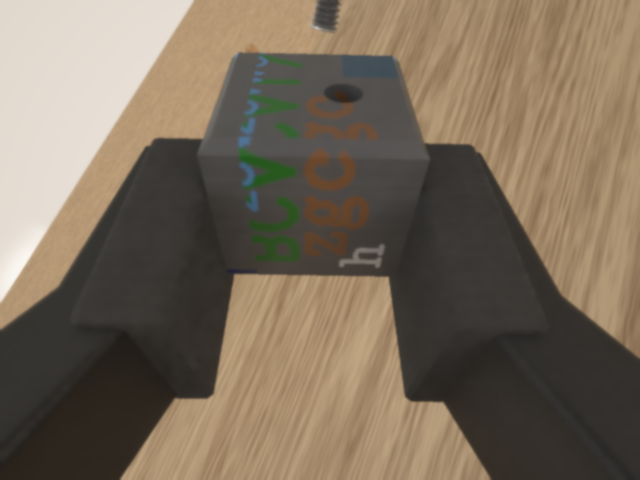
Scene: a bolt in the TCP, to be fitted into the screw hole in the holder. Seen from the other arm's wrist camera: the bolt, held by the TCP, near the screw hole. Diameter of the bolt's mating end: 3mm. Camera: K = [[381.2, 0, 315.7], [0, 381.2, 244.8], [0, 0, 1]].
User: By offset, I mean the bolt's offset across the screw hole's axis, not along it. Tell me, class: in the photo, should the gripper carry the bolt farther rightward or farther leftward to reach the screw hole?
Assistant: It should carry it farther rightward.
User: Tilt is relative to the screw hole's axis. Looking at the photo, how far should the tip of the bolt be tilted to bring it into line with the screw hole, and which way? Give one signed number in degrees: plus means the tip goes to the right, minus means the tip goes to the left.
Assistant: 10°
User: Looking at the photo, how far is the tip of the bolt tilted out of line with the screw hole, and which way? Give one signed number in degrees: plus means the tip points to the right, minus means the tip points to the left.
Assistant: -10°
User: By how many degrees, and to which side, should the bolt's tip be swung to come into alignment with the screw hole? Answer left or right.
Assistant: 10 degrees, right
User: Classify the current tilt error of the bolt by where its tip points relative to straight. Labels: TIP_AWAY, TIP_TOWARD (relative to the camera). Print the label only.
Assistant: TIP_TOWARD
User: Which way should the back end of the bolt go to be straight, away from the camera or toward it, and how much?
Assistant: Toward the camera, 13 degrees.
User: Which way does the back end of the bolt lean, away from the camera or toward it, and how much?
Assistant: Away from the camera, 13 degrees.
